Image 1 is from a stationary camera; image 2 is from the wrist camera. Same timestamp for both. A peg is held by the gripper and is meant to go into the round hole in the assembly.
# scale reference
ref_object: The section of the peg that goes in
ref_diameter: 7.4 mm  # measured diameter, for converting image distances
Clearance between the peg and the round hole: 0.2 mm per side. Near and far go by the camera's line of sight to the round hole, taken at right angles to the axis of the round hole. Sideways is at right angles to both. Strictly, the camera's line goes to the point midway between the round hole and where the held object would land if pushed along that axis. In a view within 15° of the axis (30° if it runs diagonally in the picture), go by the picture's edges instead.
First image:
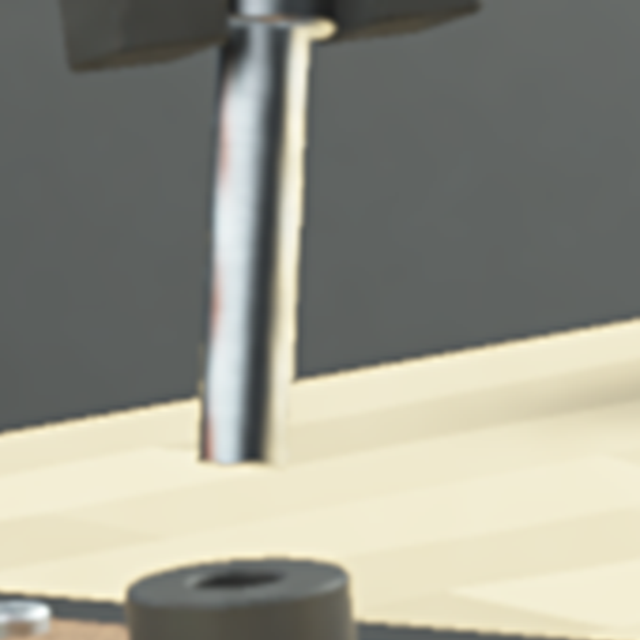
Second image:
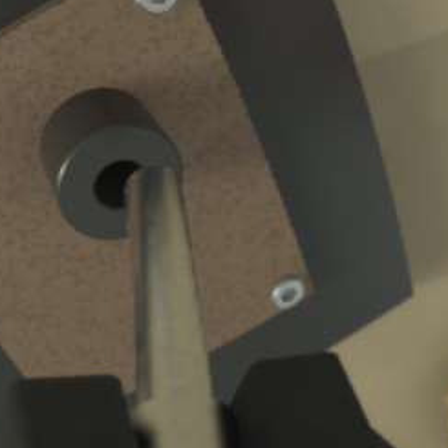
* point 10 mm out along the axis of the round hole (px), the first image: [226, 461]
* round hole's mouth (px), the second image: [121, 185]
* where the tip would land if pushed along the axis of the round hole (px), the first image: [251, 589]
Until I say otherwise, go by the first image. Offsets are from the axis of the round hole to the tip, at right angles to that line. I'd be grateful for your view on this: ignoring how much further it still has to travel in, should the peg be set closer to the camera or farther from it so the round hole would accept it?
farther
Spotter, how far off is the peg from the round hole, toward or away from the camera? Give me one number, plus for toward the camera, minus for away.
+5.2 mm
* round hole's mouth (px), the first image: [236, 578]
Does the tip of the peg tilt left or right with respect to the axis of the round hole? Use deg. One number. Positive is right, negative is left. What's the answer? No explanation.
-8
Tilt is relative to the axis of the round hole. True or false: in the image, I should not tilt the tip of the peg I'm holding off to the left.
True
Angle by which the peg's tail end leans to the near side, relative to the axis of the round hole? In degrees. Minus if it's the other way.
-13
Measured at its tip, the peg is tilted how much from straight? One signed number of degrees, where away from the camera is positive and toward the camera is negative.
-13°
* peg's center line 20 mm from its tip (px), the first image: [253, 223]
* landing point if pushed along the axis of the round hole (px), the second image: [130, 152]
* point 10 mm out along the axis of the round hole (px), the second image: [141, 222]
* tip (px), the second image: [153, 188]
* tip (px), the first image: [241, 465]
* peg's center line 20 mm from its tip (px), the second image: [166, 303]
